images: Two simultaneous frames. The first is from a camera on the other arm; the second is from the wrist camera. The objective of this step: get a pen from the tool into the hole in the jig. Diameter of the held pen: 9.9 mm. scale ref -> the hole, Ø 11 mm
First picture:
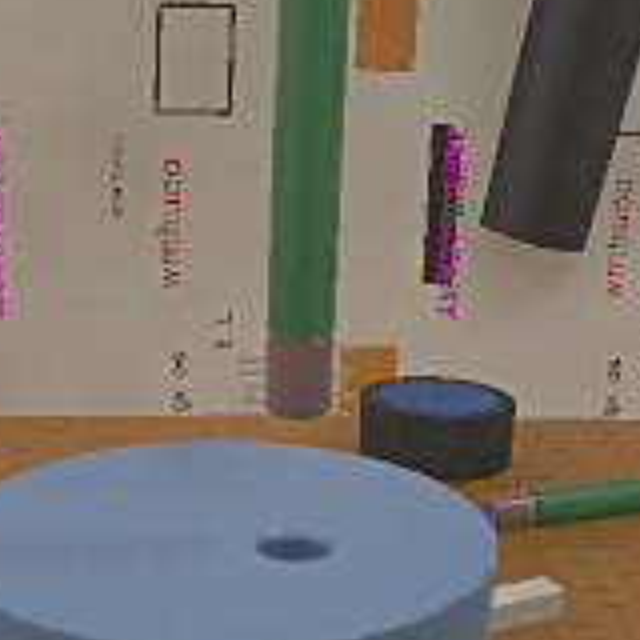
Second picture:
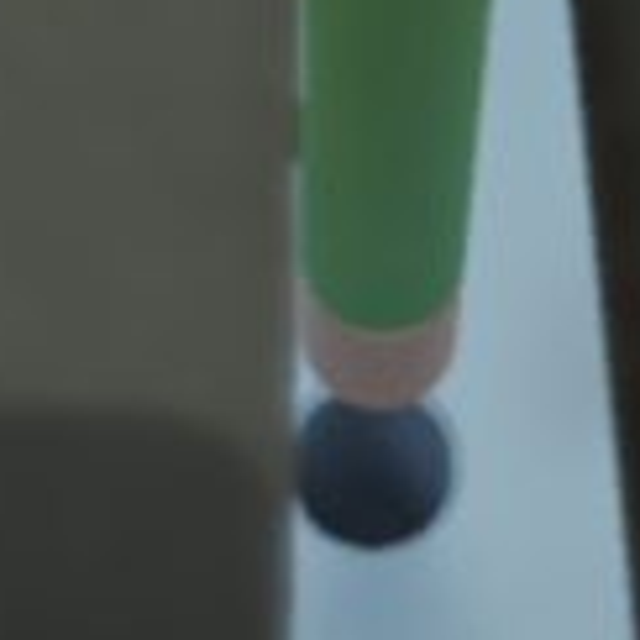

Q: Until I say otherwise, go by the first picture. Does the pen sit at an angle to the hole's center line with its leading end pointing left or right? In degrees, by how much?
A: 0°
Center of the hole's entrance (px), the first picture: (294, 545)
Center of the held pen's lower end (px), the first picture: (298, 412)
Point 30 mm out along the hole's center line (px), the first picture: (300, 354)
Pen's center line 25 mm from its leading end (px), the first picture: (303, 244)
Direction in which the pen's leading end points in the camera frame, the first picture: [-0.05, 0.92, 0.39]
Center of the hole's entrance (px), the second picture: (371, 462)
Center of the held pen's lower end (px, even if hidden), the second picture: (378, 335)
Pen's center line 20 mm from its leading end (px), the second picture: (385, 194)
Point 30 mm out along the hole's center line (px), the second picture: (380, 276)
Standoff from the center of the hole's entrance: 21 mm
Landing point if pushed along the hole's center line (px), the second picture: (371, 462)
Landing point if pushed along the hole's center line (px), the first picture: (294, 545)
